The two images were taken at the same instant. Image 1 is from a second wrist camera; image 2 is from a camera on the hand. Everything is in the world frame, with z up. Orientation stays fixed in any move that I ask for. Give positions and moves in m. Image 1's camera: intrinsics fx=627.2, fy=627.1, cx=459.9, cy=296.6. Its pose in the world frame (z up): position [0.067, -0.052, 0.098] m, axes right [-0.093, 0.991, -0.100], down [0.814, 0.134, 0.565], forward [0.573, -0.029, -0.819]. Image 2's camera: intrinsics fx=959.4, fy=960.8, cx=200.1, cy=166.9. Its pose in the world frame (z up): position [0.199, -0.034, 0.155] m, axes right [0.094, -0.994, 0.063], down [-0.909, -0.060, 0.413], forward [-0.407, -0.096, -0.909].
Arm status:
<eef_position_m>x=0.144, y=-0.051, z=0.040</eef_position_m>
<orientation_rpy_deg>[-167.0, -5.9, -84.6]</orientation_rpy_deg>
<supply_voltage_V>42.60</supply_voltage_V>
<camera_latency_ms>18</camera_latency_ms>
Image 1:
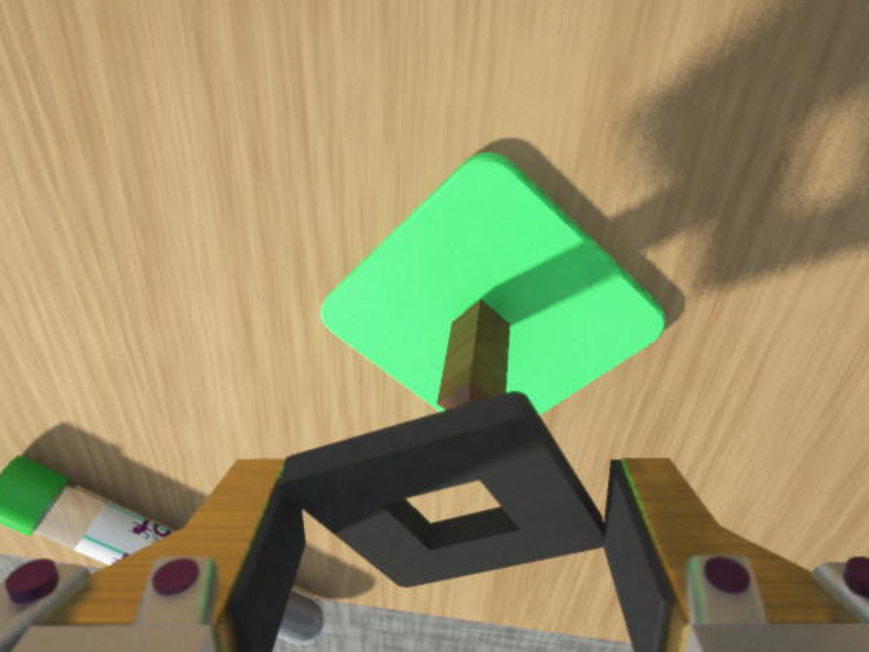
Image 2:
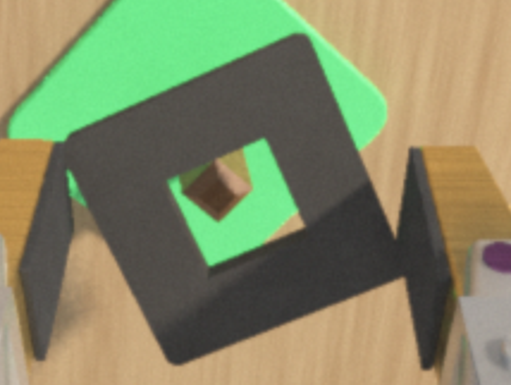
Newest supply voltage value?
42.60 V
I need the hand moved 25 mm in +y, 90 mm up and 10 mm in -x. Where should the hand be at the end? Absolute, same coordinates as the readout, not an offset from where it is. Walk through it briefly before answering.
Now at x=0.144, y=-0.051, z=0.040
Move by x=-0.010, y=0.025, z=0.090
x: 0.144 - 0.010 = 0.134
y: -0.051 + 0.025 = -0.026
z: 0.040 + 0.090 = 0.130
=> x=0.134, y=-0.026, z=0.130
